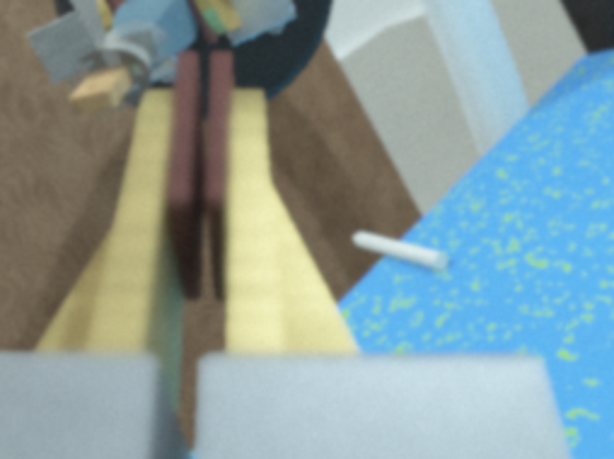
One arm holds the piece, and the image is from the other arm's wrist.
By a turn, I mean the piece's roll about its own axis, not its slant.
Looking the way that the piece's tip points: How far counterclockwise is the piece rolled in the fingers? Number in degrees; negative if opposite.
12
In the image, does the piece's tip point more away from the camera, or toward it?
toward
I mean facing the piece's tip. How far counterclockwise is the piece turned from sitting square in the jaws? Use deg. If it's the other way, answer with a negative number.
-12
